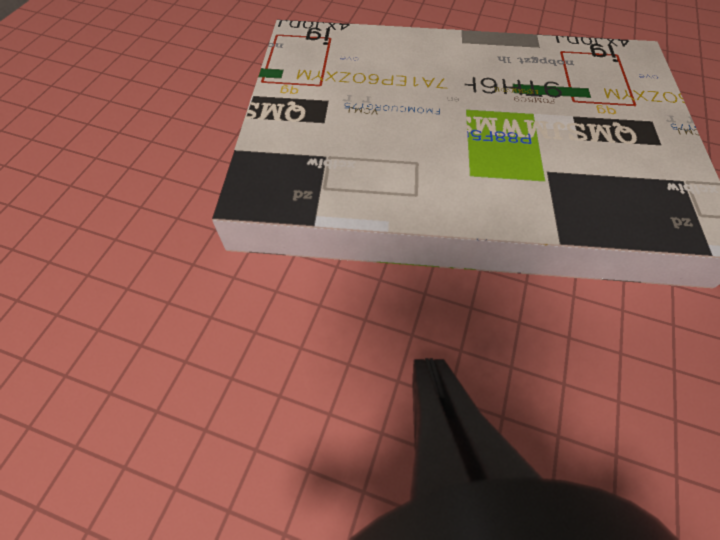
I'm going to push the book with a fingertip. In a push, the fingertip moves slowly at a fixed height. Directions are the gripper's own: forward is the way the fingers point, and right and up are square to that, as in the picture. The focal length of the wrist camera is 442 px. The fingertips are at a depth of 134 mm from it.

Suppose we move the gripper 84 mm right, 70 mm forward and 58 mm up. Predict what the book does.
It slides, and turns counterclockwise by about 25° (seen from above).

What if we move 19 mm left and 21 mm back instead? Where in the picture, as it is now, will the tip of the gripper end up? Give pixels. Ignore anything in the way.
(368, 414)
